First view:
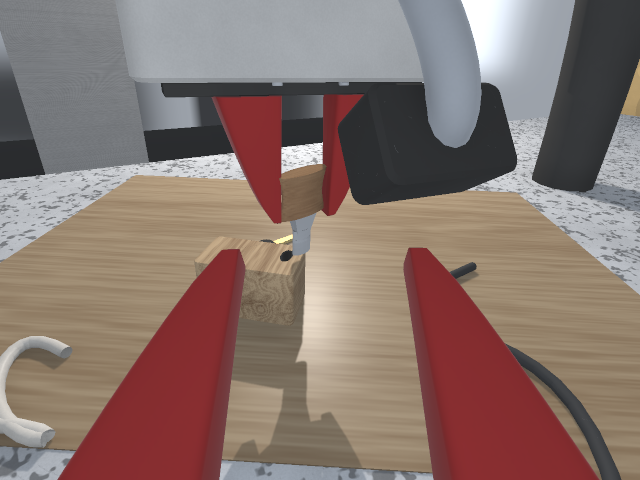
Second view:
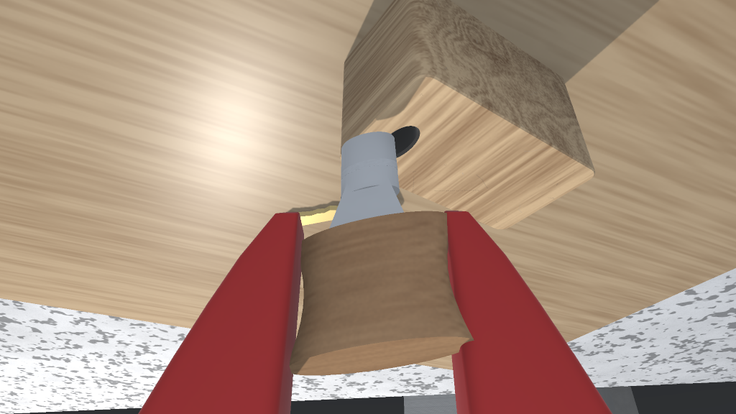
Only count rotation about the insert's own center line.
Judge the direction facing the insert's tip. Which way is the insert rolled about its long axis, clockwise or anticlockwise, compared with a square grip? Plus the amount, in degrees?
clockwise, 16 degrees

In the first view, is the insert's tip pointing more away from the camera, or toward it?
away

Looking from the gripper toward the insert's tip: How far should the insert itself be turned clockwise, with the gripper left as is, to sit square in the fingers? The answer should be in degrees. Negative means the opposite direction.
+16

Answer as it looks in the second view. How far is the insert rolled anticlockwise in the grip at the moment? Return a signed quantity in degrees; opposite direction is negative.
+16
